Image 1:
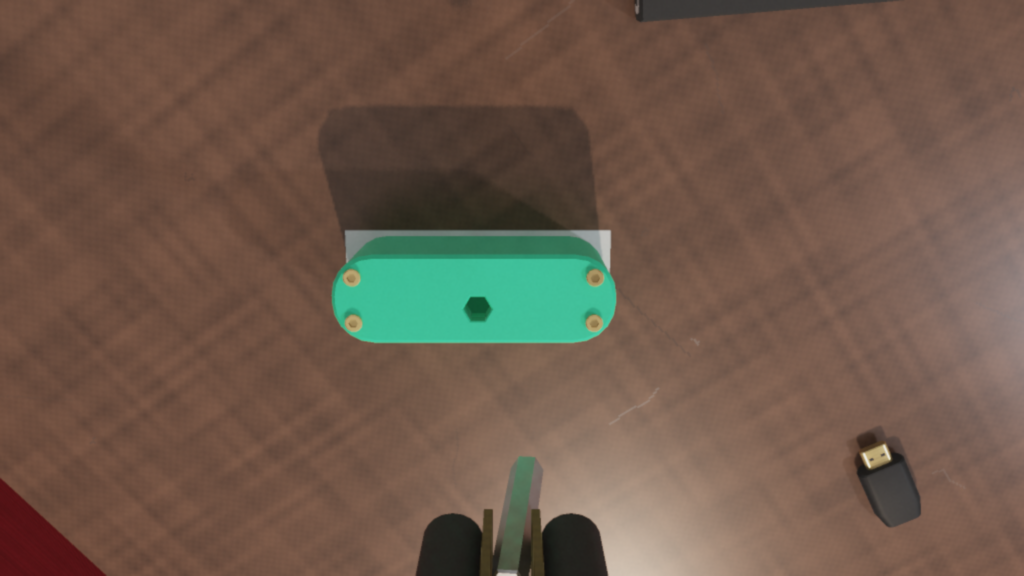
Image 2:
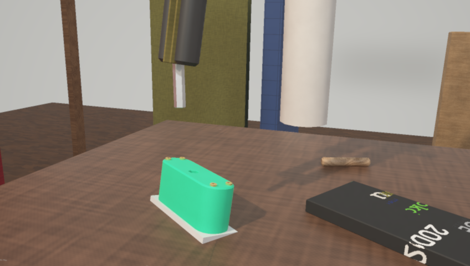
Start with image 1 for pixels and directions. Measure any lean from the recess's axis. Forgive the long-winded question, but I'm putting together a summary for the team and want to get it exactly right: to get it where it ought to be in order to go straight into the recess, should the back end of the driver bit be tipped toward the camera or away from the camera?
Toward

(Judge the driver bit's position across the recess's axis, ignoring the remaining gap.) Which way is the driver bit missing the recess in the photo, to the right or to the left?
It's missing it to the right.

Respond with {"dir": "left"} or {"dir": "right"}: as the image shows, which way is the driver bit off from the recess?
{"dir": "right"}

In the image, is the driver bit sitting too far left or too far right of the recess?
Right

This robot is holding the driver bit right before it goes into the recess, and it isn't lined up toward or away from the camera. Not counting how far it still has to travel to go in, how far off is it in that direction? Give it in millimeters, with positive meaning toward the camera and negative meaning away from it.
-22.1 mm

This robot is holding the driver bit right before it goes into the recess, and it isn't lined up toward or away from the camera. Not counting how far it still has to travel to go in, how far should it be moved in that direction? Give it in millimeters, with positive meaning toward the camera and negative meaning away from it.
+22.1 mm

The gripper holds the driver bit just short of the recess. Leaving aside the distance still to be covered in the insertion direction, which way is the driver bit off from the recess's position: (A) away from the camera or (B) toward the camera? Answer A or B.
A

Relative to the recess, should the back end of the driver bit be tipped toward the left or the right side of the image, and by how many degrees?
Toward the right side, 6 degrees

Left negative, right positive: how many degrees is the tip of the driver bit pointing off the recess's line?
6°

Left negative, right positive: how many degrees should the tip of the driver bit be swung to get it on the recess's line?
-6°
